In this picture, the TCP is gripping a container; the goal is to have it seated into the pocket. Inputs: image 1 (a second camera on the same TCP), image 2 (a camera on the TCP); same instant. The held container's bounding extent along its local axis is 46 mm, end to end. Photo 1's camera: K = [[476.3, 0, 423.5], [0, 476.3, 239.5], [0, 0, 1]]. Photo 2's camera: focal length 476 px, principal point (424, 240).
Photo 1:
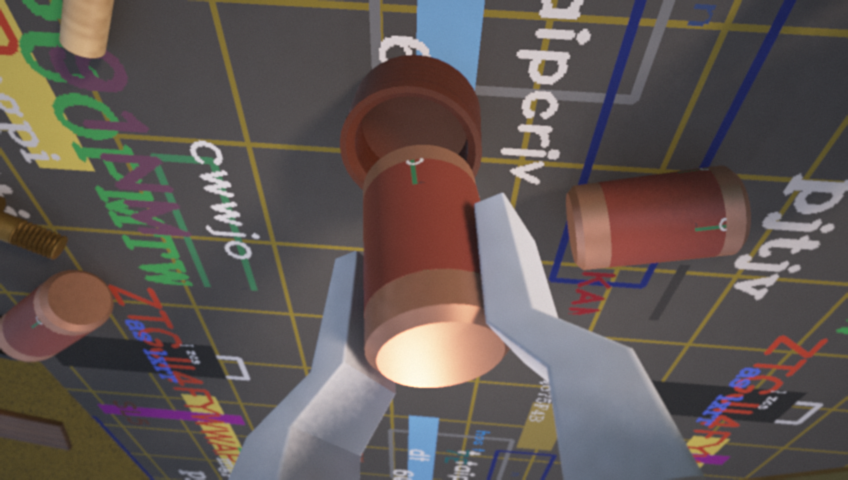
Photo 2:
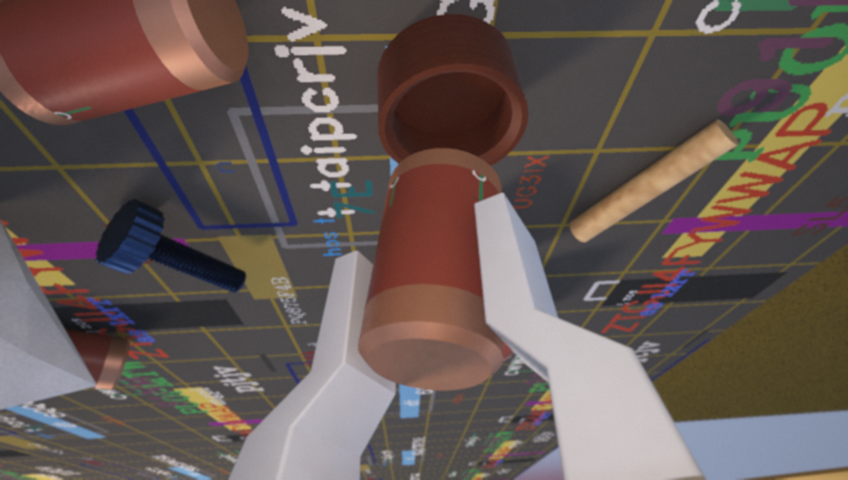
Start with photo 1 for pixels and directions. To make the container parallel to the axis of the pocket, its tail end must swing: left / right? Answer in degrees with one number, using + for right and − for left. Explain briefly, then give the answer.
Leading end at (418, 185)
30 mm back along its center line: (431, 286)
If it were straight, that would be at (406, 278)
The difference has a component of 26.6 px right
At about 5.15 px/mm, that's 26.6 / 5.15 = 5.2 mm
Its tail end leans asin(5.2 / 30) = 10° that way, so its leading end points left
=> -10
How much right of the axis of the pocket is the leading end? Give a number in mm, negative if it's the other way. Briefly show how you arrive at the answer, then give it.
Leading end at (418, 185), pocket at (410, 153)
Gap along the axis ≈ 16.8 mm
Pushed straight in, it lands at (423, 147)
Its miss has a component of 12.0 px right
Scale that way ≈ 3.77 px/mm
Offset = 12.0 / 3.77 = 3.2 mm
=> 3.2
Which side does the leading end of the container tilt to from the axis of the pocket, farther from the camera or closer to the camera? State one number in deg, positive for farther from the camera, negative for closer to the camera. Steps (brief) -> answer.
If it were straight, the container would be seen about 37° from end-on
It's seen about 41° from end-on
Its tail end leans 41 - 37 = 4° farther from the camera, so its leading end points closer to the camera
=> -4
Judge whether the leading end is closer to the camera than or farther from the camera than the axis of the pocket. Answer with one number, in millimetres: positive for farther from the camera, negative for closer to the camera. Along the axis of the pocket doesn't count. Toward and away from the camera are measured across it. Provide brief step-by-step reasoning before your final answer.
Photo 1: leading end at (418, 185), pocket at (410, 153)
Photo 2: leading end at (445, 185), pocket at (453, 127)
Let g be the gap along the axis, d the offset away from photo 1's camera, and s the offset to the right in photo 1
s ≈ 3.2 mm
In photo 1 it looks 7.0 mm out along the axis: 0.55 g + 0.84 d - 0.02 s = 7.0
In photo 2 it looks 12.8 mm out along the axis: 0.69 g - 0.69 d - 0.21 s = 12.8
Solving: g = 16.9 mm, d = -2.6 mm
=> -2.6
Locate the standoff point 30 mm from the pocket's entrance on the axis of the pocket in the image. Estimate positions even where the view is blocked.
(398, 228)
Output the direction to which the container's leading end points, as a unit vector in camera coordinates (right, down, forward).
[-0.09, -0.73, 0.67]
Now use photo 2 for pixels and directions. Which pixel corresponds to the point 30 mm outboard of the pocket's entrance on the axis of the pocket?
(467, 224)
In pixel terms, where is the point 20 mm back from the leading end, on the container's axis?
(439, 252)
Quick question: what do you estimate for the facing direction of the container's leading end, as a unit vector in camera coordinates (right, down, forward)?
[0.09, -0.79, 0.61]
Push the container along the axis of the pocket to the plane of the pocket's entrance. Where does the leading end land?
(439, 134)
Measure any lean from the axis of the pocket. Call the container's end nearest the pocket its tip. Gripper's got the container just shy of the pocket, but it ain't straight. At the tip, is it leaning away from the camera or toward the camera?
Away
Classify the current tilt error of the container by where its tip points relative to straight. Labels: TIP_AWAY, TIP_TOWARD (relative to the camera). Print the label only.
TIP_AWAY
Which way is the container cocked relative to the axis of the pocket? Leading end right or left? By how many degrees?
9 deg right
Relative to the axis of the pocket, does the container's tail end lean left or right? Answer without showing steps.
left
